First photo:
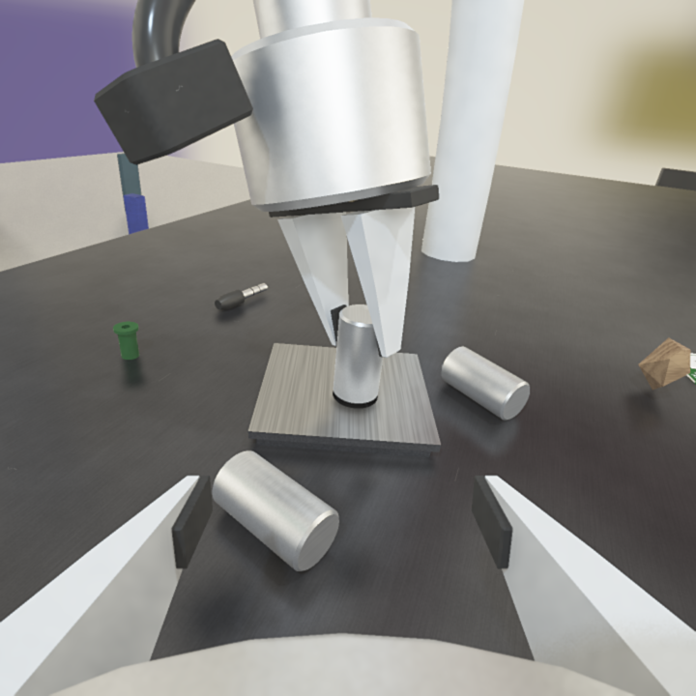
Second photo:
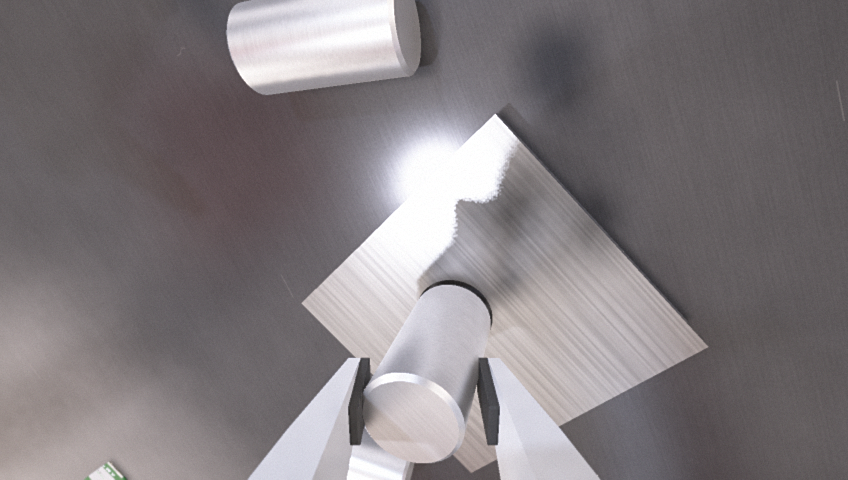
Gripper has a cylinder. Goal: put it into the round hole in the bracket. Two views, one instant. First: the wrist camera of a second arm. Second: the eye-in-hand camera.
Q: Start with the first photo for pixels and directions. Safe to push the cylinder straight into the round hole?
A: Yes. It's lined up and straight, so push it straight in.
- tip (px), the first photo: (355, 391)
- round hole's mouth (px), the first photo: (355, 394)
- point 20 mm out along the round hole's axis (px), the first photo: (358, 363)
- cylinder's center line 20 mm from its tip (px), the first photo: (359, 359)
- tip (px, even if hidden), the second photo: (452, 318)
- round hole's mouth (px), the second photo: (453, 315)
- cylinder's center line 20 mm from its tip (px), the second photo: (437, 354)
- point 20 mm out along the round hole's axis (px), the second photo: (439, 350)
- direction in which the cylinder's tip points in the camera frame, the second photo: [0.26, -0.33, 0.91]
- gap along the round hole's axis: 2.3 mm
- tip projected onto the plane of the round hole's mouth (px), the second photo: (453, 314)
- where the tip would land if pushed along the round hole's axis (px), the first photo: (355, 394)
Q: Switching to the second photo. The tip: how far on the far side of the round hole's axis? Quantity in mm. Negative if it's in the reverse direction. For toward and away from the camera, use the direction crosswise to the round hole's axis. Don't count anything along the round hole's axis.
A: -0.1
